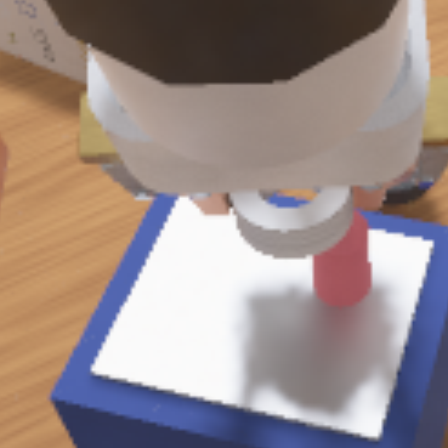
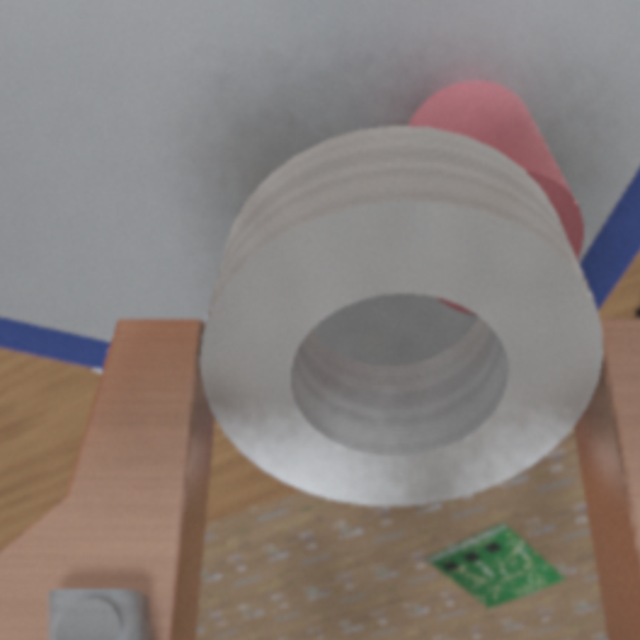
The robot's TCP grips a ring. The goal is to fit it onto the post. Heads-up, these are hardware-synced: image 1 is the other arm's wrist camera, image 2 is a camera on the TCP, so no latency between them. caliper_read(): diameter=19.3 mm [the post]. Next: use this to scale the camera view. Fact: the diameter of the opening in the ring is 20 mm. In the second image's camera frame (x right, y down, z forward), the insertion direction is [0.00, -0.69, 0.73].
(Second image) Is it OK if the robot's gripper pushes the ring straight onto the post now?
Not yet. Move the ring 12.6 mm right and 3.8 mm farther from the camera. Then guide it straight on.

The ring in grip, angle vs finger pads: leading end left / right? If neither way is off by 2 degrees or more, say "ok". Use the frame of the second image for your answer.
ok
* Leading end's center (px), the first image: (294, 212)
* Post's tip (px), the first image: (338, 230)
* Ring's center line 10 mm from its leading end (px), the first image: (291, 191)
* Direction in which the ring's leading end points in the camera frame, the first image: [0.04, 0.64, 0.77]
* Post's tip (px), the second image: (499, 248)
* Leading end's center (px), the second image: (392, 295)
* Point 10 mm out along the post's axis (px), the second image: (515, 297)
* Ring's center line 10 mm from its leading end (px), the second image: (396, 355)
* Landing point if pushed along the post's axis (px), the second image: (387, 247)
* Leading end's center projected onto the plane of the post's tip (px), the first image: (297, 232)

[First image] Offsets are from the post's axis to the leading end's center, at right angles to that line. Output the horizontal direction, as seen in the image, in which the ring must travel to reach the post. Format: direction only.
right

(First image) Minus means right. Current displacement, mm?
13.1 mm
